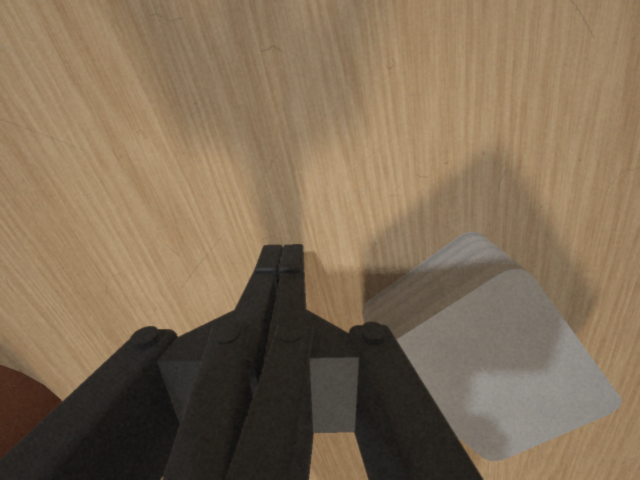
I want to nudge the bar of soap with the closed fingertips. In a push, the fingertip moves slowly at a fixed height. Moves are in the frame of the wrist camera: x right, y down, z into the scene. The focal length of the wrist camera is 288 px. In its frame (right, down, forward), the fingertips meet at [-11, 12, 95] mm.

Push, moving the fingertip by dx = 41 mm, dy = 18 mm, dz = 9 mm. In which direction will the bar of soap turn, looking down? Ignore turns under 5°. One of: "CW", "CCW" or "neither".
neither
